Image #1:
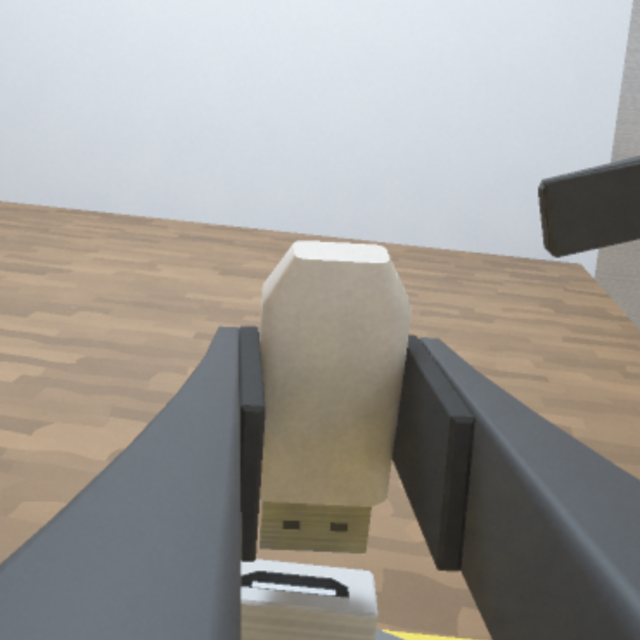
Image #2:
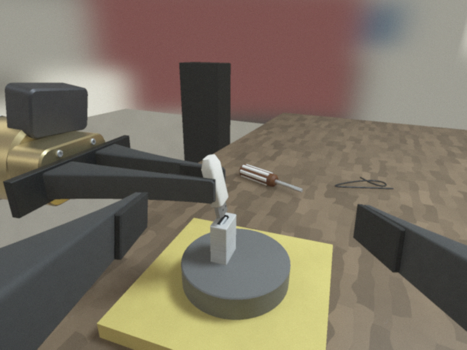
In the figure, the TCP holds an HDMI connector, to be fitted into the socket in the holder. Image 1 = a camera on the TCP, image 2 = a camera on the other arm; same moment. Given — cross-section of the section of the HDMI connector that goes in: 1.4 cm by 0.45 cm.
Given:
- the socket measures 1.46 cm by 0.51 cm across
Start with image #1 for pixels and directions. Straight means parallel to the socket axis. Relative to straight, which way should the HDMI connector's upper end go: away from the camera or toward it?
Its upper end should go away from the camera.
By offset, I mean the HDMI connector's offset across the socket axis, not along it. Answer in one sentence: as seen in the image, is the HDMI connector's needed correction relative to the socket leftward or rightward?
Its needed correction is leftward.
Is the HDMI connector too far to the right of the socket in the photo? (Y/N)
Y
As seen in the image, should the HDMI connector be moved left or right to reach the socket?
Left
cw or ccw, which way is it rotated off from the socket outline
ccw
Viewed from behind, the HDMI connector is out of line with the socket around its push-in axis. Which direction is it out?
Counterclockwise
